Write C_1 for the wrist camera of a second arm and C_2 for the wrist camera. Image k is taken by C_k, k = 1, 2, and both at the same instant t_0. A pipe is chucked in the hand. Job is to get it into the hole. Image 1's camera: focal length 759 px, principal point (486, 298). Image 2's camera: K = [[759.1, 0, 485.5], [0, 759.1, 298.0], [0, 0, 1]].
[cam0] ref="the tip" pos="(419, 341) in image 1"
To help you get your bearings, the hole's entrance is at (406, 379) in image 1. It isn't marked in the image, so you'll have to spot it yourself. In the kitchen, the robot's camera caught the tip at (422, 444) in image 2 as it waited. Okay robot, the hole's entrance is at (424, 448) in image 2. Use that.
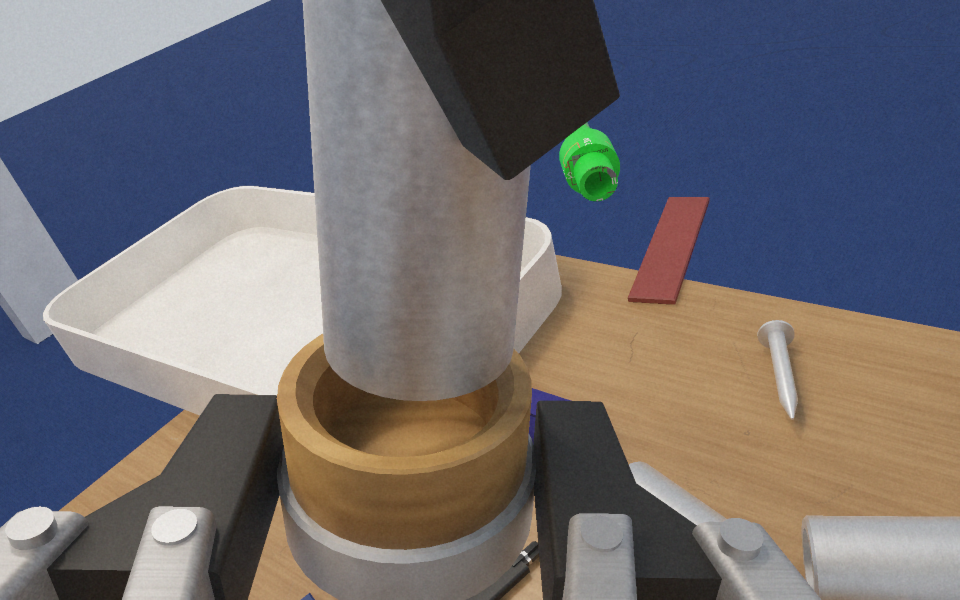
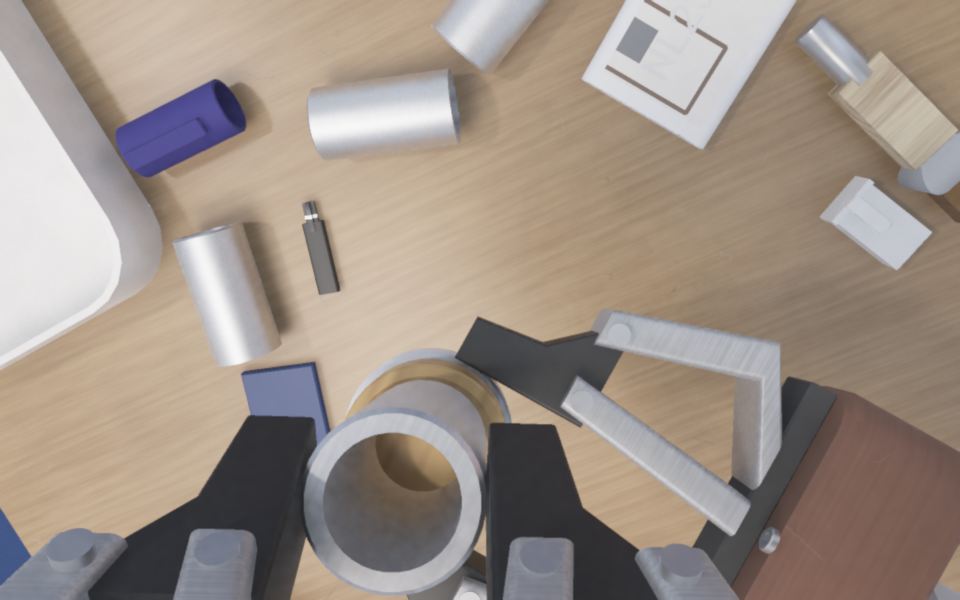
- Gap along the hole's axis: 5.4 mm
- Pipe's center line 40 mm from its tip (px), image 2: (397, 492)
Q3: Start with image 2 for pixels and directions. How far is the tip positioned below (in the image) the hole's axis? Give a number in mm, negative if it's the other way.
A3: -2.0
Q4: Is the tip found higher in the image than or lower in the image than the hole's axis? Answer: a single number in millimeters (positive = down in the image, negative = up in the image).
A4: -2.0
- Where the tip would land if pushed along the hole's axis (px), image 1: (420, 375)
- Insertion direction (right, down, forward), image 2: [-0.01, -0.01, 1.00]
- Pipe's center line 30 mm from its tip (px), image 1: (423, 108)
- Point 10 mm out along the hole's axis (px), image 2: (420, 460)
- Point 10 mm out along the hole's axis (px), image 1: (404, 315)
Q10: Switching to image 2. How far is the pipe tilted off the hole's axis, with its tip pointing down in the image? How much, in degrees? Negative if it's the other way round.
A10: +2
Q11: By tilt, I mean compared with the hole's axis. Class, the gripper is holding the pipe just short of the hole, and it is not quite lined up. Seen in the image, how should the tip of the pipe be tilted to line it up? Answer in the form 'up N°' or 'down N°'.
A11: up 2°
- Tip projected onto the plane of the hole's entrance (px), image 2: (424, 438)
